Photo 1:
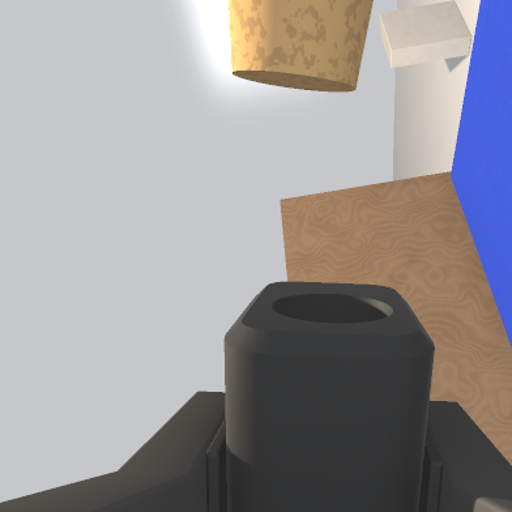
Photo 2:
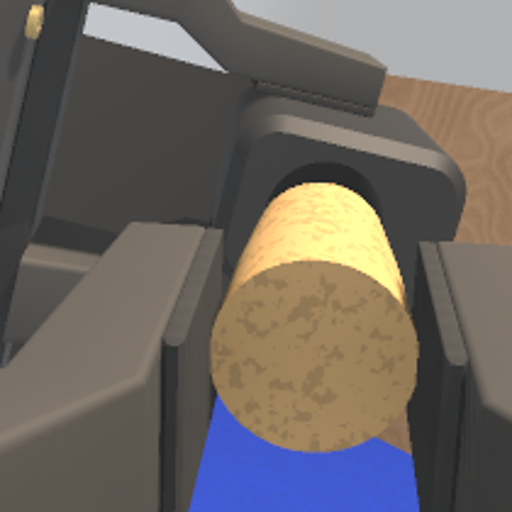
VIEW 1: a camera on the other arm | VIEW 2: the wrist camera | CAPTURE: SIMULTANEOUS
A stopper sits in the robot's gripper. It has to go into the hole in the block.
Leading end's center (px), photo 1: (294, 82)
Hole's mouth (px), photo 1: (332, 306)
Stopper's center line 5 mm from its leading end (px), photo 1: (298, 34)
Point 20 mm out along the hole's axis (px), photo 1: (338, 163)
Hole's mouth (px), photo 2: (323, 219)
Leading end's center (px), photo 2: (319, 244)
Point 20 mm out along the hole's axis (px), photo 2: (338, 270)
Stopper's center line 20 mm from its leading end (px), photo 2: (315, 330)
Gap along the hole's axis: 28.9 mm
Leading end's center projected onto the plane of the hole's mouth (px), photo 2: (302, 176)
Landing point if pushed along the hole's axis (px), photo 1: (290, 313)
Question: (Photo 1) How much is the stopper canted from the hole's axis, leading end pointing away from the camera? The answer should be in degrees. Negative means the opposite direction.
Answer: +6
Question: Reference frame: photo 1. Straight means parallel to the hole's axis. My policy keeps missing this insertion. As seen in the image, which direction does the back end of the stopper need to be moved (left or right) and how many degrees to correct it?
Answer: Left, 4 degrees
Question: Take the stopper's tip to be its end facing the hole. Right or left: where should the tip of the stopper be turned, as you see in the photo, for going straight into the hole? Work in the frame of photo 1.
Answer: right
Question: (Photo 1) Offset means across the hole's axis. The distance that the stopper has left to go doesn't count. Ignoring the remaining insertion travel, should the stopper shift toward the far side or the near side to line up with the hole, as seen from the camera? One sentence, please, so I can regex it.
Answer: It should shift toward the far side.
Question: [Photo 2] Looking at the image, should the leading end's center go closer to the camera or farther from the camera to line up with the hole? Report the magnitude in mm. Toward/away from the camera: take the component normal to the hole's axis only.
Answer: Farther, 7.3 mm
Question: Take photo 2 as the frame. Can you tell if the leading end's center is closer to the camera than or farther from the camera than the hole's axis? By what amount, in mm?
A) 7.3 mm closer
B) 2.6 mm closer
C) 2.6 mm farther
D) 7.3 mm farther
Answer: A
